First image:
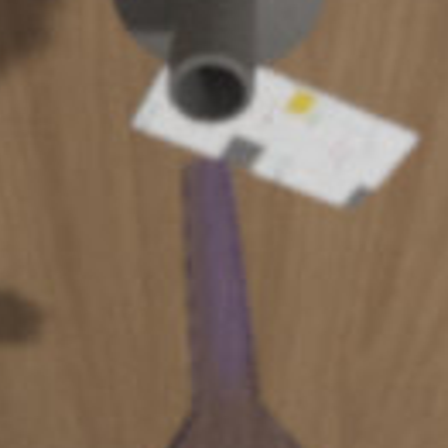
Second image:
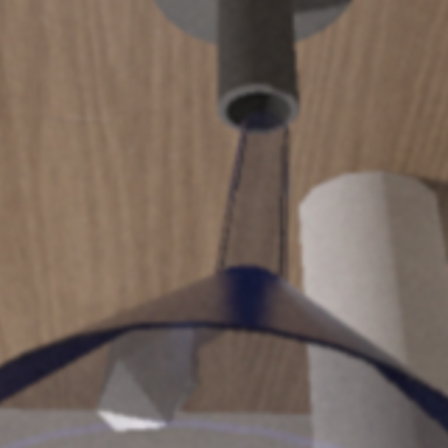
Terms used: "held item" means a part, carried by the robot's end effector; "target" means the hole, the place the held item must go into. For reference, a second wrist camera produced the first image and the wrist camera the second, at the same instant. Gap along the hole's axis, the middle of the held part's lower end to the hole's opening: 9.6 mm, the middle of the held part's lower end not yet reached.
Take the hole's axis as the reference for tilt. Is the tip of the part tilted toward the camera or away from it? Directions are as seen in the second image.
away
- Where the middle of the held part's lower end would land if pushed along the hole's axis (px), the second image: [263, 85]
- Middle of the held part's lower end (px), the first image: [206, 168]
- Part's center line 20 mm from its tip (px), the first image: [216, 292]
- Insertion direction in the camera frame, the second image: [0.00, -0.71, 0.70]
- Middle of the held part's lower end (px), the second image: [264, 133]
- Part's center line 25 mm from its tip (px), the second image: [254, 235]
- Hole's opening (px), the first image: [210, 92]
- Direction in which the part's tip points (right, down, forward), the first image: [-0.10, -0.91, 0.40]

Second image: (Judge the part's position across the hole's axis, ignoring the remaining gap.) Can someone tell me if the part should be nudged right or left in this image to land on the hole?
It should be nudged left.

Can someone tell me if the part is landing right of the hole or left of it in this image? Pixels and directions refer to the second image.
It's landing right of it.

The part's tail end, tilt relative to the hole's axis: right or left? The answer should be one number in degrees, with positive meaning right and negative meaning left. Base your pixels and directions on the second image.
-5
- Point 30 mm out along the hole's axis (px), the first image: [201, 236]
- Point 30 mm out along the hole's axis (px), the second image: [264, 273]
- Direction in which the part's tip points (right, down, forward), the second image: [0.10, -0.41, 0.91]

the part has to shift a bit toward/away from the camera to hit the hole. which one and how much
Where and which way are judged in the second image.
away, 7.3 mm

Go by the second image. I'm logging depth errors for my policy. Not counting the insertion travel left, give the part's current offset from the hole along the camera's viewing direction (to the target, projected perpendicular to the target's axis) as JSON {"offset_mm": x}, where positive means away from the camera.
{"offset_mm": -7.3}
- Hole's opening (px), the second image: [258, 111]
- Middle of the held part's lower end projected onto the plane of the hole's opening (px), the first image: [208, 127]
